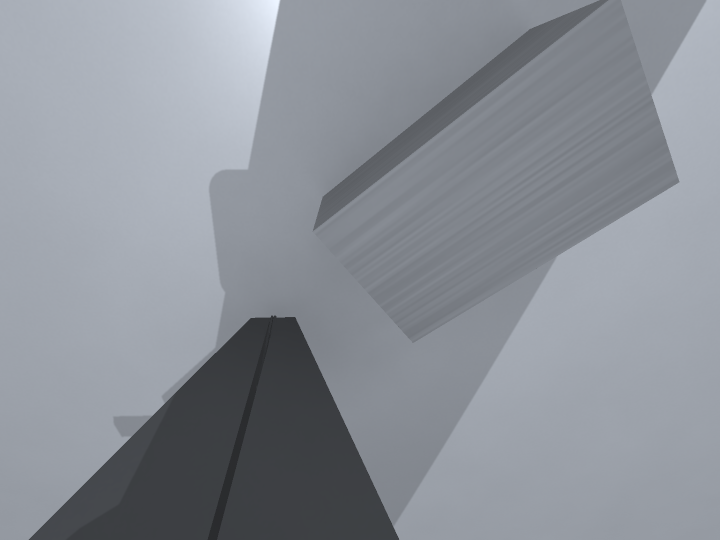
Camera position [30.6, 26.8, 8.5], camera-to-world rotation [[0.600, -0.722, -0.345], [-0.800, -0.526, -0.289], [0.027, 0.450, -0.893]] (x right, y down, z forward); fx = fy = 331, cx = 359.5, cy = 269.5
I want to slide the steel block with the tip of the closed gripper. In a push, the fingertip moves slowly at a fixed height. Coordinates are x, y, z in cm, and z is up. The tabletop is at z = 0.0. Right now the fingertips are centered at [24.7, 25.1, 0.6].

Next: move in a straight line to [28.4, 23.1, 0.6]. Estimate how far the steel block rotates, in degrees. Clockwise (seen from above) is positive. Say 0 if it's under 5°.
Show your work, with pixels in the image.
The push goes from [276, 325] to [411, 270].
In the image, it goes mostly right.
The center of mass is at [469, 190]. Projected to the push's height, it's at [460, 184].
The push's line passes below the center of mass.
Pushing right, below the center of mass, turns it counterclockwise.
Answer: -21

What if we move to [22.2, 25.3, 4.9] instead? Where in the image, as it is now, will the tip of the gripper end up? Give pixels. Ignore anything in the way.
[157, 537]
